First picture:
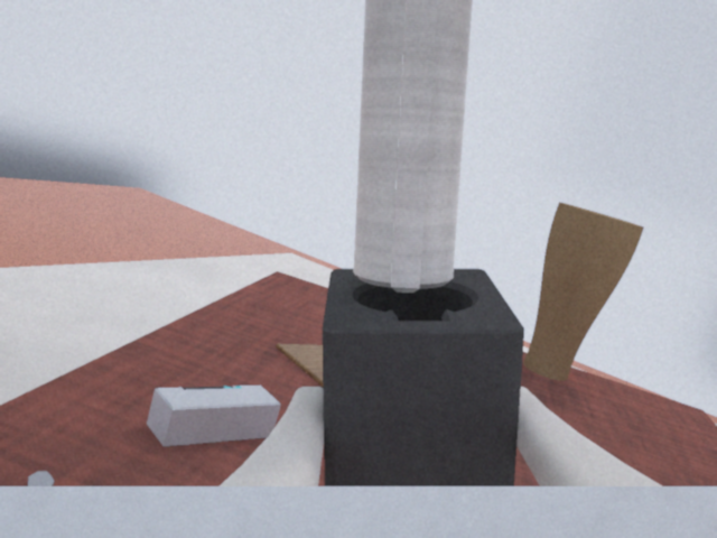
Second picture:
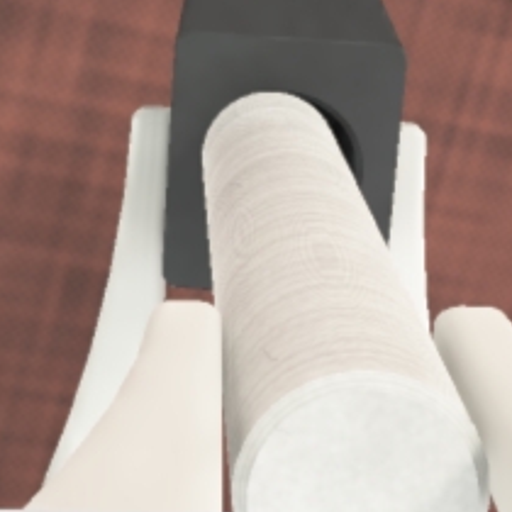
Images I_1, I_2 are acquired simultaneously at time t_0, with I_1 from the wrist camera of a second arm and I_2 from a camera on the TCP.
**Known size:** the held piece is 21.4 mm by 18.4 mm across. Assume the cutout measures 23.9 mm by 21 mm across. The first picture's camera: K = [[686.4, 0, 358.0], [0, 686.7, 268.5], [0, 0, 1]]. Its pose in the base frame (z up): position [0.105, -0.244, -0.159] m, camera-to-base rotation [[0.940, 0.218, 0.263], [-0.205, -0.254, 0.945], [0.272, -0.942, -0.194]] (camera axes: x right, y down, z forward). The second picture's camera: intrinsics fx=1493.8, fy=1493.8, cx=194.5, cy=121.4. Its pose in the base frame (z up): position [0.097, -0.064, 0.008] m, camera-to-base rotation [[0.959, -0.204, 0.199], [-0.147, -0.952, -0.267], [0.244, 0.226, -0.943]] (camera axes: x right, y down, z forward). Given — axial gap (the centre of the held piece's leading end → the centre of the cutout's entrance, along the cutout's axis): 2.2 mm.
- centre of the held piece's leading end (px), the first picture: [402, 279]
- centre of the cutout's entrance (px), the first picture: [414, 294]
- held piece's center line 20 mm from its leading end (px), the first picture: [408, 170]
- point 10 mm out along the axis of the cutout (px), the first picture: [416, 241]
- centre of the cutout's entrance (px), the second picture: [281, 169]
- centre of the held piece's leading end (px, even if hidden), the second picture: [268, 155]
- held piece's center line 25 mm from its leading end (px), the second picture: [281, 202]
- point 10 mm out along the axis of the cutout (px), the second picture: [283, 192]
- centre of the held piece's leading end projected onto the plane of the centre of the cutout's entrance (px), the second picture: [268, 150]
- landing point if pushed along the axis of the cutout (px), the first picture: [402, 290]
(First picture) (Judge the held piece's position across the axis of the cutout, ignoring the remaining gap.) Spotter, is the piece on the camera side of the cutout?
No
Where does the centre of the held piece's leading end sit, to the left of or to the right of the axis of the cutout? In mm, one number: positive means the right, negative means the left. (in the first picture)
-2
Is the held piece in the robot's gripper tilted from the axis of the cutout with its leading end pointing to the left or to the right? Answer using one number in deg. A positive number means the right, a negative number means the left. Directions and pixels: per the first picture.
-2
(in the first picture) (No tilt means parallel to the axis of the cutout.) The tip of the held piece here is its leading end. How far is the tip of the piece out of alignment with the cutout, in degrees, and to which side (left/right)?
2 degrees, left
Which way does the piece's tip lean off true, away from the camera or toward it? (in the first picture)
Toward
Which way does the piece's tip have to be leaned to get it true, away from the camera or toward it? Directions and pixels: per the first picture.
Away
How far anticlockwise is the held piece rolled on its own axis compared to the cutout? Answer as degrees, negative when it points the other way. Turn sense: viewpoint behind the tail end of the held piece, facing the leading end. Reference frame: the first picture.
-2
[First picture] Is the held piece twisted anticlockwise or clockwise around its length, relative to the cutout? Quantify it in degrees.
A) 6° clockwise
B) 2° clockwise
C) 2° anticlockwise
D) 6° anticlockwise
B
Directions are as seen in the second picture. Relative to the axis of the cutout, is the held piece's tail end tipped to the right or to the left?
right
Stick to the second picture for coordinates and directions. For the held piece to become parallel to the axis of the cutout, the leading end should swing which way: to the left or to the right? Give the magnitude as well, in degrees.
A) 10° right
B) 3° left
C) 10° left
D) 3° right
D
